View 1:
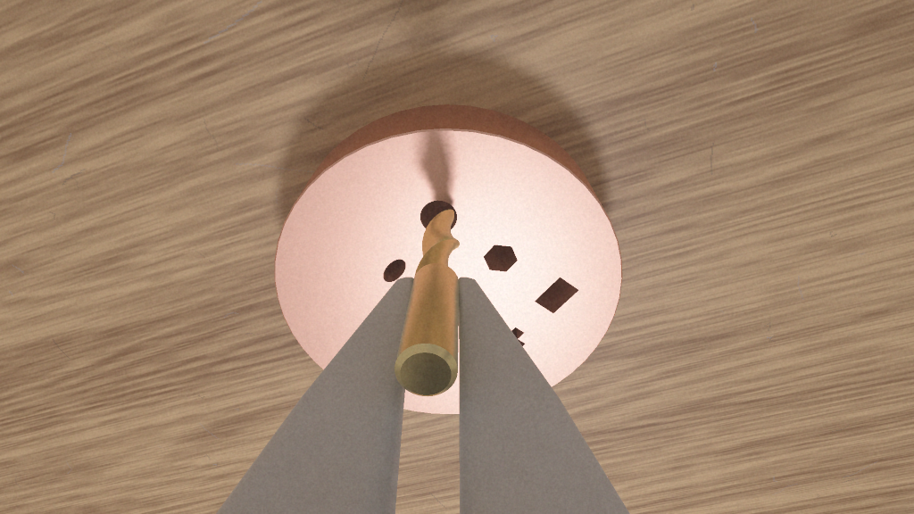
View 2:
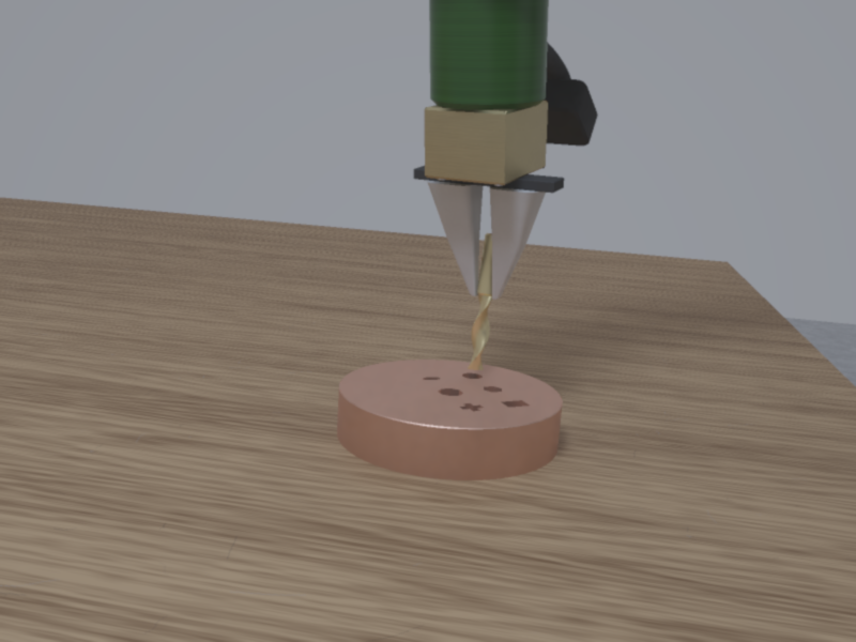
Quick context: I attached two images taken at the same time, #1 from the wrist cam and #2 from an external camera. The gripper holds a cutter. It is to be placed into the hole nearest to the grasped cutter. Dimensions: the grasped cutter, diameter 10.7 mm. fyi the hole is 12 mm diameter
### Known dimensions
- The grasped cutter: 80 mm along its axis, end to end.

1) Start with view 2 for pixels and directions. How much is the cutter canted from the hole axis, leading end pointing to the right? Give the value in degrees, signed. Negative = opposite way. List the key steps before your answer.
Leading end at [475, 369]
50 mm back along its center line: [487, 284]
If it were straight, that would be at [482, 285]
The difference has a component of 5.2 px to the right
At about 1.74 px/mm, that's 5.2 / 1.74 = 3.0 mm
Its back end leans asin(3.0 / 50) = 3° that way, so its leading end points to the left
=> -3
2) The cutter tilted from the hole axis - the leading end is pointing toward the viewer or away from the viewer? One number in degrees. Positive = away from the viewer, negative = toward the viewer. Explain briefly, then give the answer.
If it were straight, the cutter would be seen about 74° from end-on
It's seen about 83° from end-on
Its back end leans 83 - 74 = 9° away from the viewer, so its leading end points toward the viewer
=> -9
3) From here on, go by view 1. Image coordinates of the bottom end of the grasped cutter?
[443, 223]
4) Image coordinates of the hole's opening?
[438, 217]
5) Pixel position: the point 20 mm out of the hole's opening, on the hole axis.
[436, 249]
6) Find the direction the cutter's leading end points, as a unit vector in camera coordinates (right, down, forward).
[0.01, -0.38, 0.92]
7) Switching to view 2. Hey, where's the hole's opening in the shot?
[472, 375]
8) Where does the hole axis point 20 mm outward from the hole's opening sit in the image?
[474, 342]
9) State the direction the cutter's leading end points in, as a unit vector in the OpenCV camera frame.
[-0.13, 0.99, 0.07]
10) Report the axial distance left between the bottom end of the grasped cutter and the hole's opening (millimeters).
4.2 mm
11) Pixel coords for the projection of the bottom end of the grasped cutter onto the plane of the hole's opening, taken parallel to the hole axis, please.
[474, 376]
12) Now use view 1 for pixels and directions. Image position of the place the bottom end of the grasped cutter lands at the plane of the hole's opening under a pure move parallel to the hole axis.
[443, 217]
